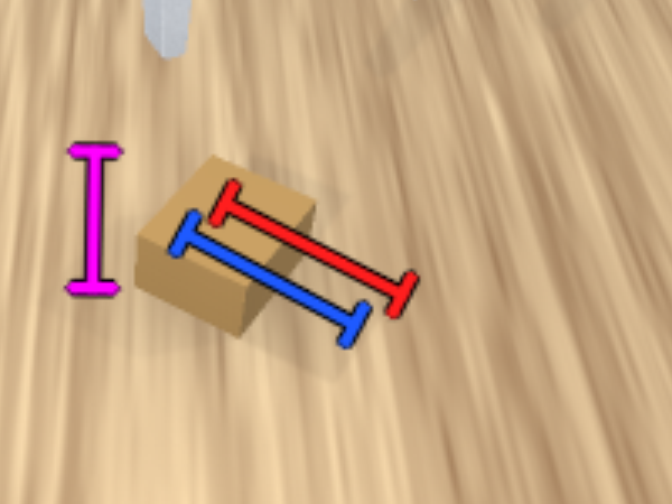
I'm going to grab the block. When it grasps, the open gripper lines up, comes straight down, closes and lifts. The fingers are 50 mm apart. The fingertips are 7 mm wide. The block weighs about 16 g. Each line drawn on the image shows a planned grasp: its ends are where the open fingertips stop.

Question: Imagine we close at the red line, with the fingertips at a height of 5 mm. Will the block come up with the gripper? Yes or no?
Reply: No
